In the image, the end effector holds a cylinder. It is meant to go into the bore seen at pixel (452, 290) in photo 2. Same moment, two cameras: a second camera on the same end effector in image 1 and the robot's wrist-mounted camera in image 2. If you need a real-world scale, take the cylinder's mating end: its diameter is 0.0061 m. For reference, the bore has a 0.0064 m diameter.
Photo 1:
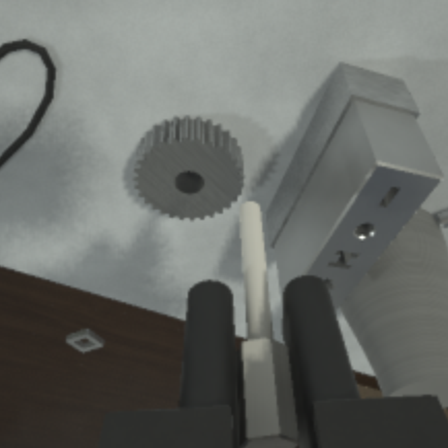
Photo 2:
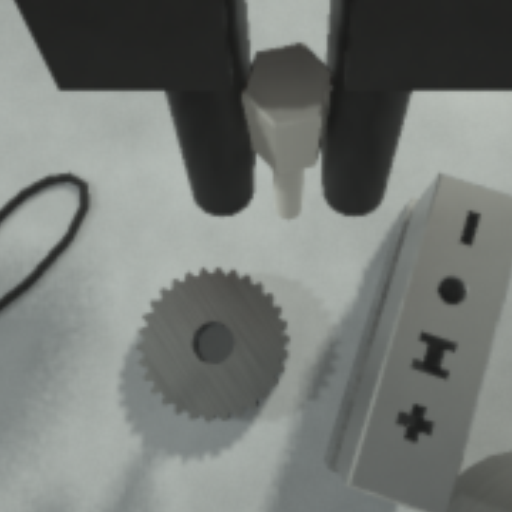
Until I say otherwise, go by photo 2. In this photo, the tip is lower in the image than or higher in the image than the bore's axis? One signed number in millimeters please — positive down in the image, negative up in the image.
-18
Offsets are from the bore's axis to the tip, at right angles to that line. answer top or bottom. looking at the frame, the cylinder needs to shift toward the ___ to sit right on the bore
bottom
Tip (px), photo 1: (249, 209)
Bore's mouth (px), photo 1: (364, 230)
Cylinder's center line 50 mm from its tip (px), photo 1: (262, 367)
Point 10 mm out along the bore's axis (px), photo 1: (371, 254)
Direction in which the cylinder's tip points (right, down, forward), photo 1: [-0.05, -0.74, 0.67]
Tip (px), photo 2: (288, 206)
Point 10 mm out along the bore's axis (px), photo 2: (463, 285)
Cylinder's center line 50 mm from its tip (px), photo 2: (288, 129)
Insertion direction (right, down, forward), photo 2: [0.00, 0.21, 0.98]
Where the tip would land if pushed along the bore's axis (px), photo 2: (288, 212)
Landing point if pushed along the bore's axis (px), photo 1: (248, 194)
